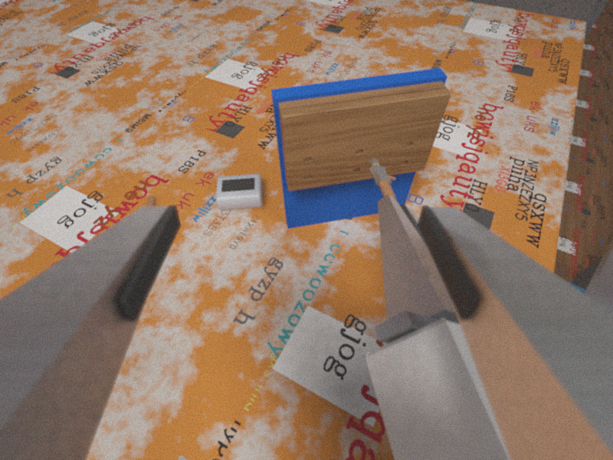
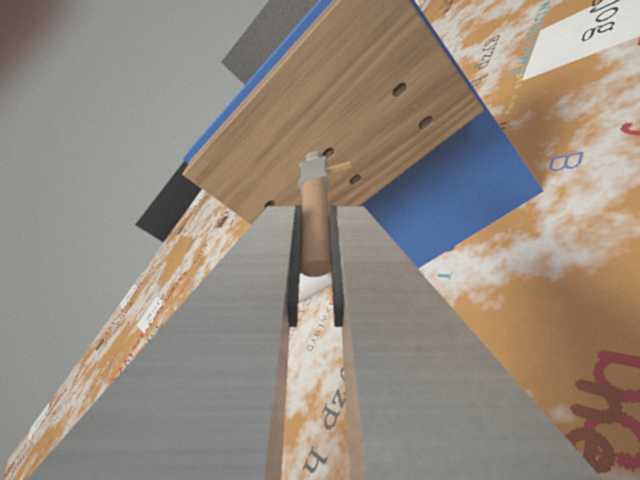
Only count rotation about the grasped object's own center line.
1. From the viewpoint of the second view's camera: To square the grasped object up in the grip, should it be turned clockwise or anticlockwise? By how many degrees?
Clockwise, 16 deg
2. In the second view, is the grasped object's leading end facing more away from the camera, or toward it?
Away
